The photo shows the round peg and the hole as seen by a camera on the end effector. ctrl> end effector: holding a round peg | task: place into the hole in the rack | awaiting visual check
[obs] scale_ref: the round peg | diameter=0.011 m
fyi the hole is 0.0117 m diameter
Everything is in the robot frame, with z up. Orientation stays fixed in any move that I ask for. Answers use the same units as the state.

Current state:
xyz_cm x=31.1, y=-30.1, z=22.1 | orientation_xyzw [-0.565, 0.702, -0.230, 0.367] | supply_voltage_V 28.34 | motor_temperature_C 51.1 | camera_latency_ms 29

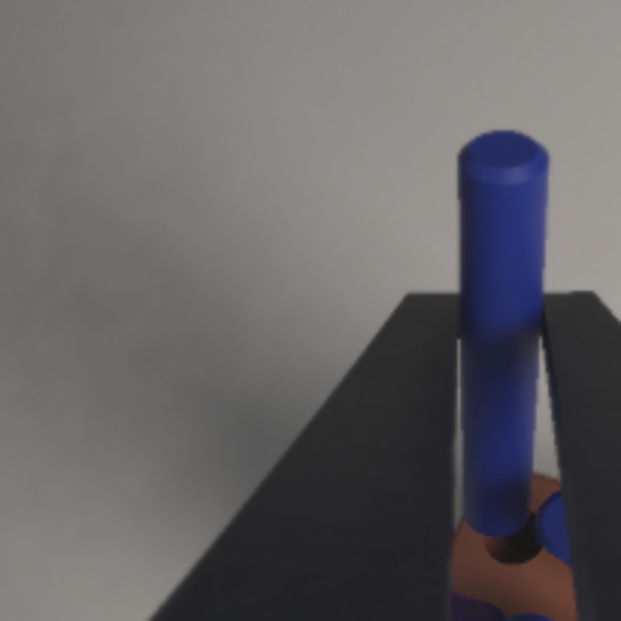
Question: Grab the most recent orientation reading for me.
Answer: [-0.565, 0.702, -0.230, 0.367]
